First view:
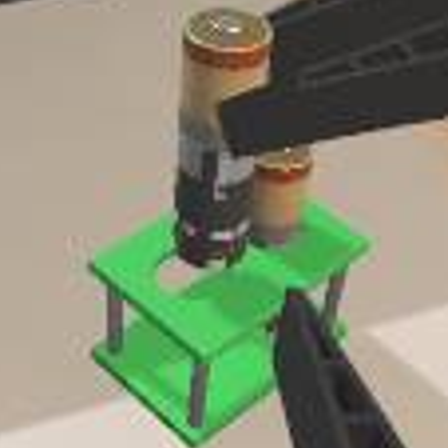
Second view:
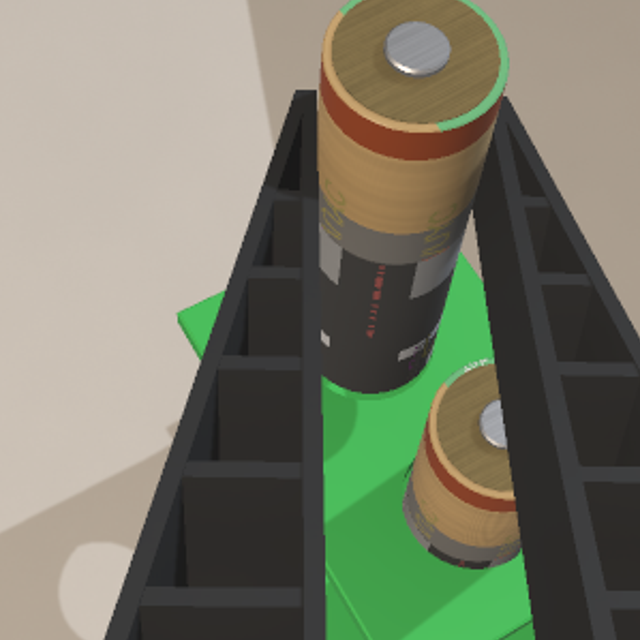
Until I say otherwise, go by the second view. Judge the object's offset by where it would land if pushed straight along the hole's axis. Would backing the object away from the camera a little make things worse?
No
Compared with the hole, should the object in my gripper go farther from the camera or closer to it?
It should go farther from the camera.
